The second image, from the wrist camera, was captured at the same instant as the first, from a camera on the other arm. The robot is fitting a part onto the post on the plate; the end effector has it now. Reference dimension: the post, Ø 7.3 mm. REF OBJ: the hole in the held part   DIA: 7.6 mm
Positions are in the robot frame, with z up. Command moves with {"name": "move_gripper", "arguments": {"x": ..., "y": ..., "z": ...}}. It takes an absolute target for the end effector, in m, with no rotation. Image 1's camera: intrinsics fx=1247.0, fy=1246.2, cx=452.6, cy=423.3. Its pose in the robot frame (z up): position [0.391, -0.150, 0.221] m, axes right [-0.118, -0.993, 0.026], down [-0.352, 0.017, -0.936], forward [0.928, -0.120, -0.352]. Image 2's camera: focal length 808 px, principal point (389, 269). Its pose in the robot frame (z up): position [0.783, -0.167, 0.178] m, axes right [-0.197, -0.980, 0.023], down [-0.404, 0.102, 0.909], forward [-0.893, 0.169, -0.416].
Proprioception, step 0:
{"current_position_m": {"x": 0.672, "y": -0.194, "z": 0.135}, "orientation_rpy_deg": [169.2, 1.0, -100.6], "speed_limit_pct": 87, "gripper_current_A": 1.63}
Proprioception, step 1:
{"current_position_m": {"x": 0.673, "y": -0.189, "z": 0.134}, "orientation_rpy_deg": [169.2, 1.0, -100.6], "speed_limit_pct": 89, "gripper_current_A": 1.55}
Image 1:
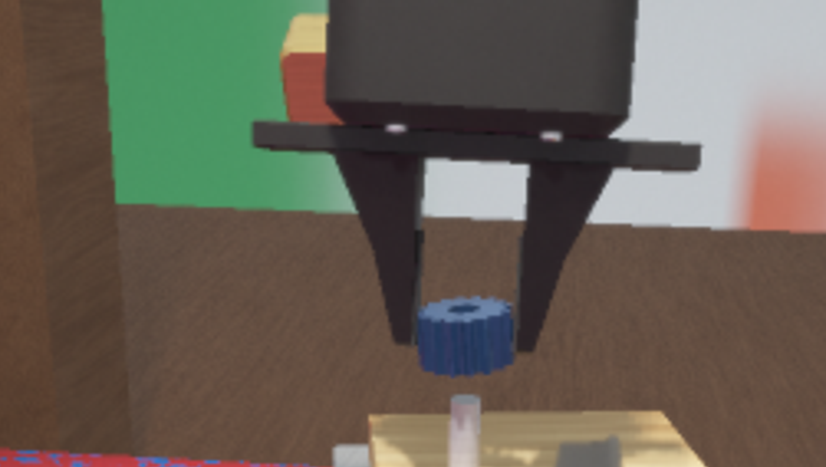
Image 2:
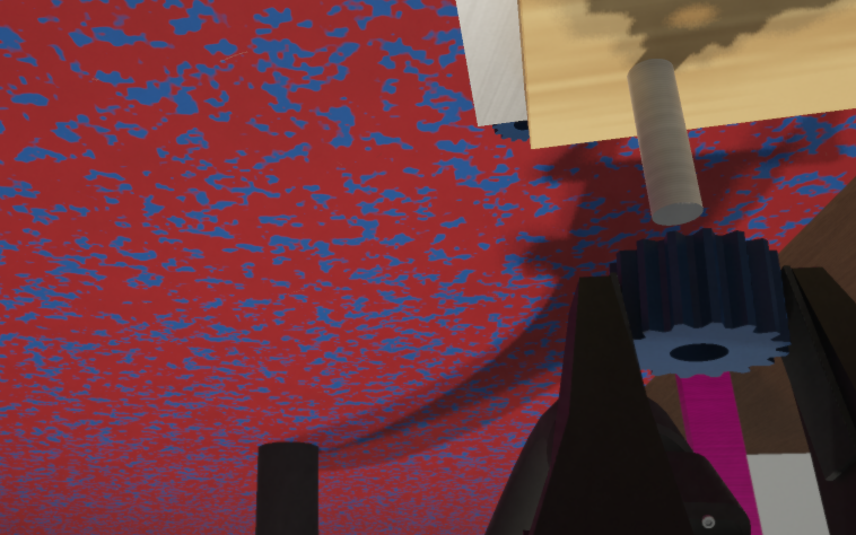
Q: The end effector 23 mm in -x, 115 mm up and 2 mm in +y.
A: {"name": "move_gripper", "arguments": {"x": 0.650, "y": -0.187, "z": 0.249}}
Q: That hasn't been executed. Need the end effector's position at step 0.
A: {"x": 0.672, "y": -0.194, "z": 0.135}
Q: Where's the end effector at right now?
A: {"x": 0.673, "y": -0.189, "z": 0.134}
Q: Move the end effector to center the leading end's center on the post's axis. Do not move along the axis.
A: {"name": "move_gripper", "arguments": {"x": 0.672, "y": -0.189, "z": 0.134}}
